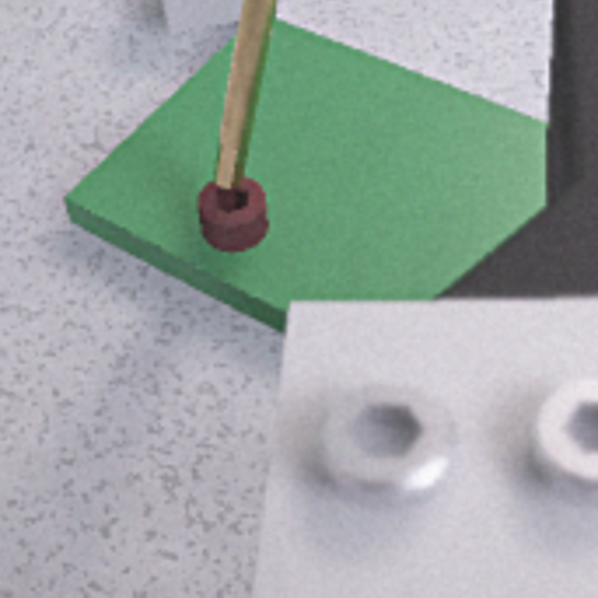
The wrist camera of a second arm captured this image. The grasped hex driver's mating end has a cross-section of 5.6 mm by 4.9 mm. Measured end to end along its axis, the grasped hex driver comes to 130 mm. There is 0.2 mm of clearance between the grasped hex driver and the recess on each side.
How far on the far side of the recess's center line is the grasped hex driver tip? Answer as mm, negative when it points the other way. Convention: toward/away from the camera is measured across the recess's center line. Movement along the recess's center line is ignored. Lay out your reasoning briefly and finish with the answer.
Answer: Tip at (227, 179), recess at (231, 198)
Gap along the axis ≈ 2.4 mm
Pushed straight in, it lands at (228, 189)
Its miss has a component of 9.6 px away from the camera
Scale that way ≈ 4.01 px/mm
Offset = 9.6 / 4.01 = 2.4 mm
Final answer: +2.4
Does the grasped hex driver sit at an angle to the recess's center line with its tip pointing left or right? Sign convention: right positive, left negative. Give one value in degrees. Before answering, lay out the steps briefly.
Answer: Tip at (227, 179)
30 mm back along its center line: (251, 49)
If it were straight, that would be at (212, 51)
The difference has a component of 39.3 px right
At about 6.12 px/mm, that's 39.3 / 6.12 = 6.4 mm
Its upper end leans asin(6.4 / 30) = 12° that way, so its tip points left
Final answer: -12
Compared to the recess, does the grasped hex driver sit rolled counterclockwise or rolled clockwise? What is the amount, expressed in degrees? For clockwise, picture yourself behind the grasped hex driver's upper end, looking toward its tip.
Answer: Can't tell exactly from this view: somewhere between 10° clockwise and 26° counterclockwise. I'd look again from closer, or from another side.
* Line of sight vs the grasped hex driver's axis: 46°
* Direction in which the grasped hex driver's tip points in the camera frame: [-0.22, 0.74, 0.63]
